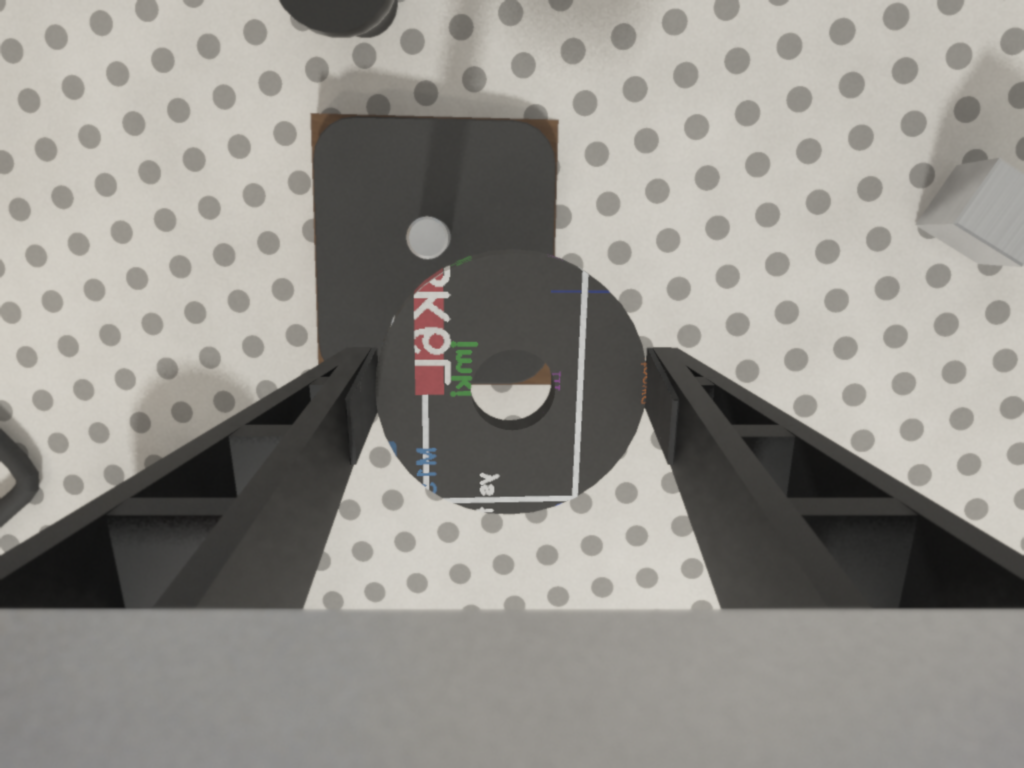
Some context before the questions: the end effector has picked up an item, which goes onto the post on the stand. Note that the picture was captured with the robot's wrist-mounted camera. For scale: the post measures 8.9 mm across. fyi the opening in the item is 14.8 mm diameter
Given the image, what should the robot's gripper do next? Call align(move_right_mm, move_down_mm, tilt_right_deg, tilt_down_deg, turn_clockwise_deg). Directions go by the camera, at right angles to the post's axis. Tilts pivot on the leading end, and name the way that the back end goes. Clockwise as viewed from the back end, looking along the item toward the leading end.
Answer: align(-15.9, -25.4, -2, -6, 0)
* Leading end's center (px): [510, 381]
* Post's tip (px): [427, 237]
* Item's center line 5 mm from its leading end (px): [513, 389]
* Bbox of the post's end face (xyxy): [409, 219, 445, 256]
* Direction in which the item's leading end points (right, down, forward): [-0.09, -0.29, 0.95]
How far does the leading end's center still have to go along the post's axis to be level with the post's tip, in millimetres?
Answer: Unclear from nearly end-on: probably 28 to 46 mm. A look from the side would settle it.
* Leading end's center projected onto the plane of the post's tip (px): [501, 355]
